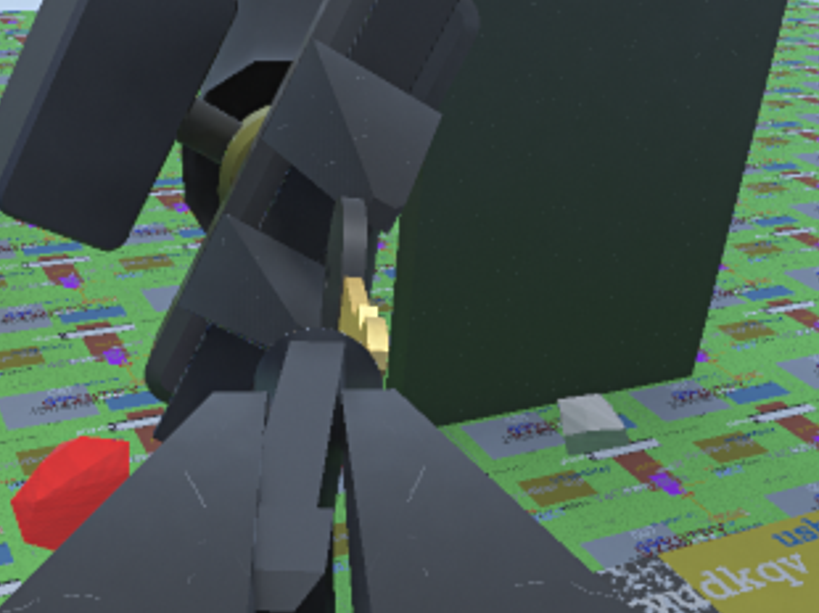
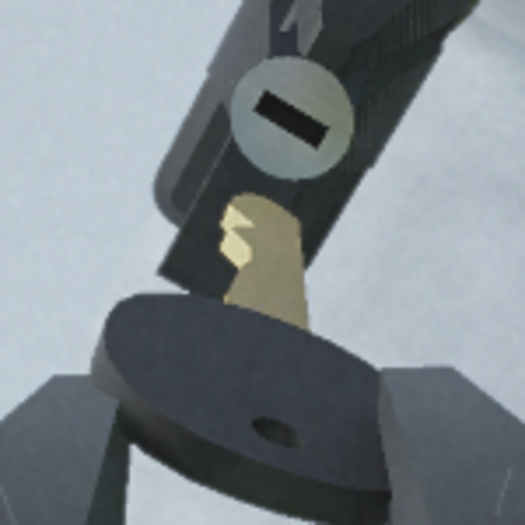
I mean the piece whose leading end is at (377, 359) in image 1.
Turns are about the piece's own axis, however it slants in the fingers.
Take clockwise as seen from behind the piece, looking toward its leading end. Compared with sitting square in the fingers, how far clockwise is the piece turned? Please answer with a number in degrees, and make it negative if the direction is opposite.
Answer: 23
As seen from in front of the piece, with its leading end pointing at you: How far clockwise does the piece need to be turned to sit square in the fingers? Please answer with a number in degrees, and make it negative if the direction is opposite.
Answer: 23
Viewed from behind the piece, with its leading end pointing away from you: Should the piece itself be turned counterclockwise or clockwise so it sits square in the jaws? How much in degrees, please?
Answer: Counterclockwise, 23°
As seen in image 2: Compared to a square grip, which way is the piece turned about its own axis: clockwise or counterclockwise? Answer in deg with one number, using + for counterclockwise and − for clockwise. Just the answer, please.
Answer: -23
